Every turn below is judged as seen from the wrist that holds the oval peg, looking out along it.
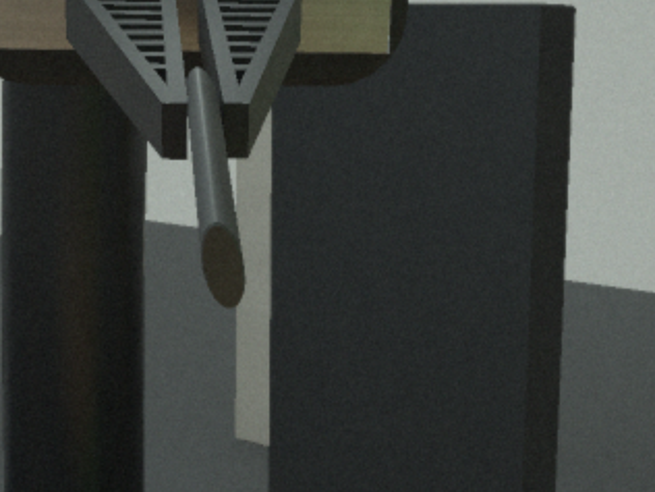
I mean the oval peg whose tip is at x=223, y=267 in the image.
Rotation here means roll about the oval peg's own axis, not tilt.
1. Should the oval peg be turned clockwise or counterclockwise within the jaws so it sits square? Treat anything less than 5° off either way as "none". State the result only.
counterclockwise
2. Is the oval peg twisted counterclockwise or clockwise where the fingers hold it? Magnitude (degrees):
11° clockwise
